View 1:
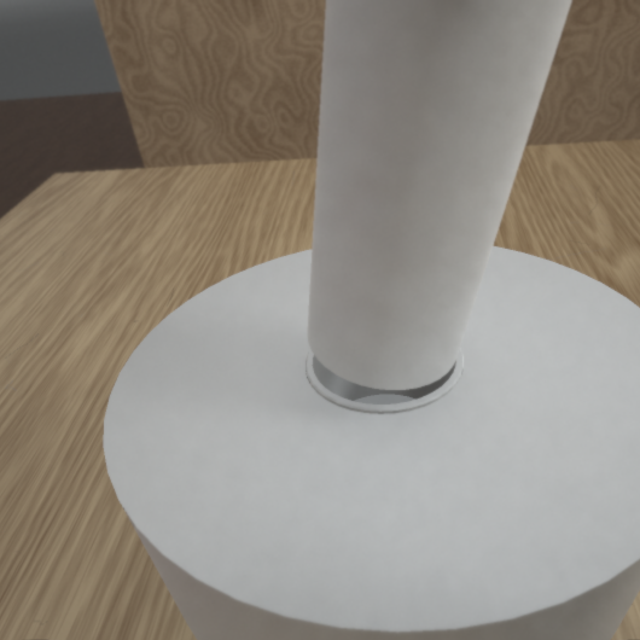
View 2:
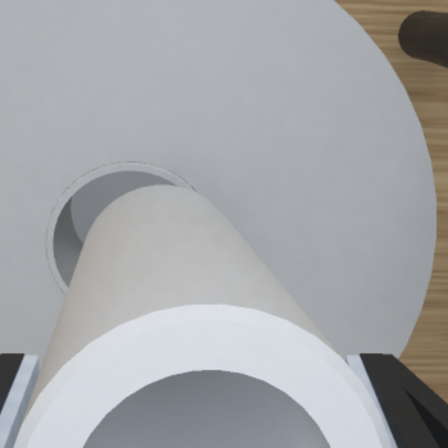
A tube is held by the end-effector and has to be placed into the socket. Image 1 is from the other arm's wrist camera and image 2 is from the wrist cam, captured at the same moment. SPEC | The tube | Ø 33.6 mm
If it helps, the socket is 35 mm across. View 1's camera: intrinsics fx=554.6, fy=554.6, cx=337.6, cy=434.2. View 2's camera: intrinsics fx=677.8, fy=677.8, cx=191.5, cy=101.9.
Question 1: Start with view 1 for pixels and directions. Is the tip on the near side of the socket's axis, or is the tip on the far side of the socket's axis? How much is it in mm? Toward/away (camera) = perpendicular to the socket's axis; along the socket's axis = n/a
7 mm to the near side

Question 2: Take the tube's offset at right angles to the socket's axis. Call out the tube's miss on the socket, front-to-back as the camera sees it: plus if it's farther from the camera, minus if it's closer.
-7 mm

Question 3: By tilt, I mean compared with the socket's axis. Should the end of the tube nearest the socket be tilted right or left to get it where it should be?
right

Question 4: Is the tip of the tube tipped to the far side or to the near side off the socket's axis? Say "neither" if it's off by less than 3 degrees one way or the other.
far side

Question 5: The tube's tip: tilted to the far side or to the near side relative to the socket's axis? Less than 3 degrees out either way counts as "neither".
far side
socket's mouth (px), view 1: (383, 357)
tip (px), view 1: (382, 337)
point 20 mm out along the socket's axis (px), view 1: (381, 283)
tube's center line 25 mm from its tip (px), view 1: (402, 232)
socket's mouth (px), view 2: (130, 245)
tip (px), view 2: (161, 264)
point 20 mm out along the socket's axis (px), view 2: (123, 283)
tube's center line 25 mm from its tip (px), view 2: (167, 298)
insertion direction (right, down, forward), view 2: [-0.02, -0.16, 0.99]
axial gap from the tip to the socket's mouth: 11 mm
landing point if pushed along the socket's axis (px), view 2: (162, 245)
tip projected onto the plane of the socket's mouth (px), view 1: (383, 375)
